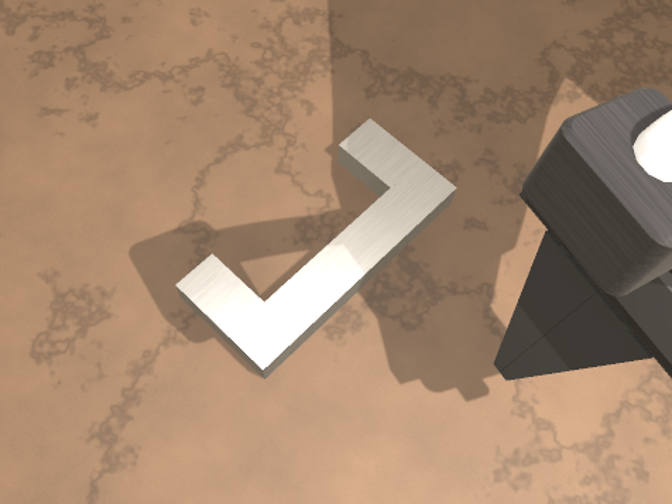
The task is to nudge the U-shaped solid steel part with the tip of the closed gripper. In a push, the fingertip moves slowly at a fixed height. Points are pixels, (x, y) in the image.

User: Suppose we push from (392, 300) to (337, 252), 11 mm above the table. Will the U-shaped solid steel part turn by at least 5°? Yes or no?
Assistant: No
